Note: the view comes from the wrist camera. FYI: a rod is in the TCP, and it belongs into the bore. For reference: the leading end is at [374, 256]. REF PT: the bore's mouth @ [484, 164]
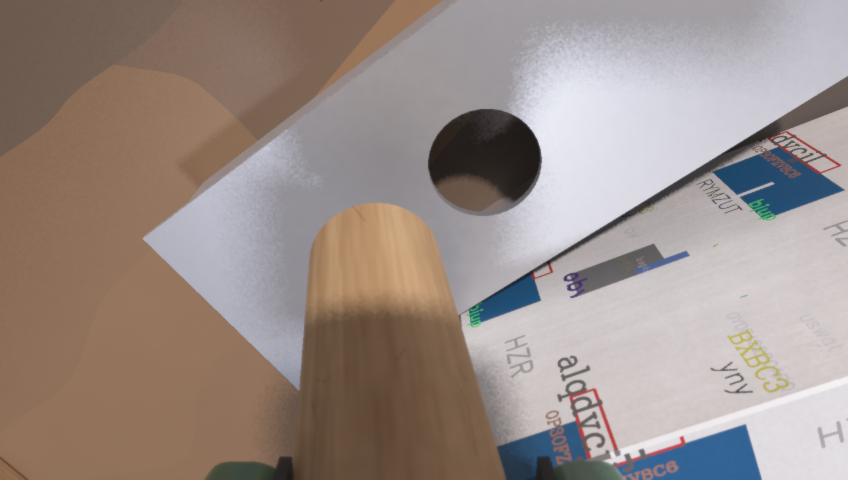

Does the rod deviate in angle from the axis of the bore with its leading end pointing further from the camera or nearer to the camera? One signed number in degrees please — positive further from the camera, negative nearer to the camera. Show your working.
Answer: If it were straight, the rod would be seen about 28° from end-on
It's seen about 28° from end-on
Its back end leans 28 - 28 = 0°
Answer: 0
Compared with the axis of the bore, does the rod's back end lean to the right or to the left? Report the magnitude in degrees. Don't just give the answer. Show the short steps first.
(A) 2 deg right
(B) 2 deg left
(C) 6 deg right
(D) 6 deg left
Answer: Leading end at [374, 256]
30 mm back along its center line: [385, 365]
If it were straight, that would be at [361, 366]
The difference has a component of 24.4 px to the right
At about 7.7 px/mm, that's 24.4 / 7.7 = 3.2 mm
Its back end leans asin(3.2 / 30) = 6° that way, so its leading end points to the left
Answer: C
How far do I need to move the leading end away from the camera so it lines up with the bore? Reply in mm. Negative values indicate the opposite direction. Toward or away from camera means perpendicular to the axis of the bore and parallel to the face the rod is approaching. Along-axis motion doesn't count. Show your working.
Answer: Leading end at [374, 256], bore at [484, 164]
Gap along the axis ≈ 22.0 mm
Pushed straight in, it lands at [380, 204]
Its miss has a component of 34.3 px further from the camera
Scale that way ≈ 4.74 px/mm
Offset = 34.3 / 4.74 = 7.2 mm
Answer: -7.2
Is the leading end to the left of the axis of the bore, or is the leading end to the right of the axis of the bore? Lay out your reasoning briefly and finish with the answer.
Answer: Leading end at [374, 256], bore at [484, 164]
Gap along the axis ≈ 22.0 mm
Pushed straight in, it lands at [380, 204]
Its miss has a component of 106.2 px to the left
Scale that way ≈ 5.1 px/mm
Offset = 106.2 / 5.1 = 20.8 mm
Answer: Left
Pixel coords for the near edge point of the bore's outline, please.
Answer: [484, 108]
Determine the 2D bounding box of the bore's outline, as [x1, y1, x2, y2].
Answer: [428, 108, 541, 216]
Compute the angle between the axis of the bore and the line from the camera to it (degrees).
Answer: 21 deg
